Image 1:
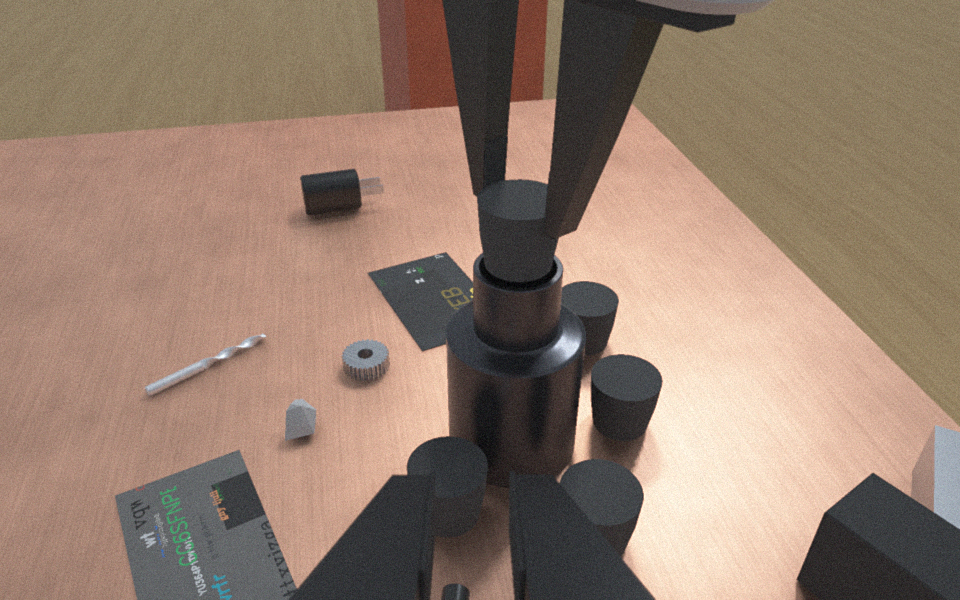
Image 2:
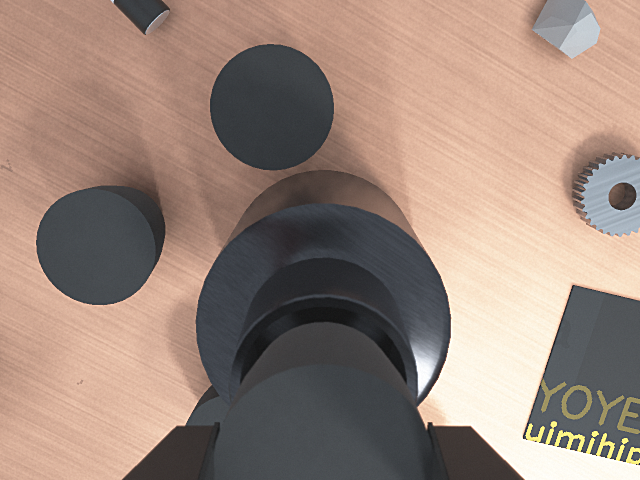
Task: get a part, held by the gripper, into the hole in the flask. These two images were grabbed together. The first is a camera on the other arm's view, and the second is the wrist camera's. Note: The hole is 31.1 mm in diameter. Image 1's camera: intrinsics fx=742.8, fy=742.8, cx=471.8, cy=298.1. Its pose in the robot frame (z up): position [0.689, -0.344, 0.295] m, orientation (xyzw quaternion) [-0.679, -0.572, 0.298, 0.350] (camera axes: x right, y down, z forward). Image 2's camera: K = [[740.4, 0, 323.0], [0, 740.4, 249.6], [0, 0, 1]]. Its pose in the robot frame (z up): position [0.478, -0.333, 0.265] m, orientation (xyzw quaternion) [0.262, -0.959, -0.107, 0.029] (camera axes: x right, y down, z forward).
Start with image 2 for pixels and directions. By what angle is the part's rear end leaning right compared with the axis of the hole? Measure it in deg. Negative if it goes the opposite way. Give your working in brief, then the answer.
Leading end at (323, 389)
20 mm back along its center line: (323, 441)
If it were straight, that would be at (323, 441)
The difference has a component of 0.1 px right
At about 6.34 px/mm, that's 0.1 / 6.34 = 0.0 mm
Its rear end leans asin(0.0 / 20) = 0° that way
Answer: 0
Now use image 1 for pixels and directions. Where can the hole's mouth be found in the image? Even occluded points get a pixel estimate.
(518, 266)
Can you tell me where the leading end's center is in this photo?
(518, 263)
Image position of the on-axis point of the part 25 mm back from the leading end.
(520, 206)
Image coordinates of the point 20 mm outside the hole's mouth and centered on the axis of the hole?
(519, 221)
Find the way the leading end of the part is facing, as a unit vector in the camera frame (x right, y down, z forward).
[0.00, 0.82, 0.58]
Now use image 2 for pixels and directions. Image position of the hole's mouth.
(323, 386)
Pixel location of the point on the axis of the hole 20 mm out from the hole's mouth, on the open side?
(323, 437)
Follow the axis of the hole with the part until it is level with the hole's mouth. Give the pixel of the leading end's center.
(323, 386)
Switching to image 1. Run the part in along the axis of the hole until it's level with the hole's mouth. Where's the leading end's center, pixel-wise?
(518, 266)
